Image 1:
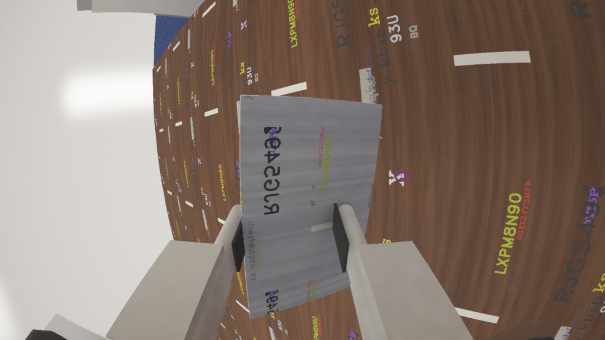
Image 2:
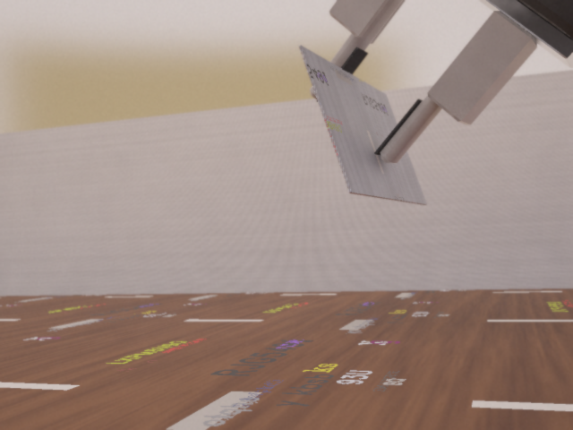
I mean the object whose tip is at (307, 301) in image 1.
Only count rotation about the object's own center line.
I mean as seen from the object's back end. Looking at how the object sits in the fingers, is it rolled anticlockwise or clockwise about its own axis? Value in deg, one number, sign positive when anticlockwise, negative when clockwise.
26.7
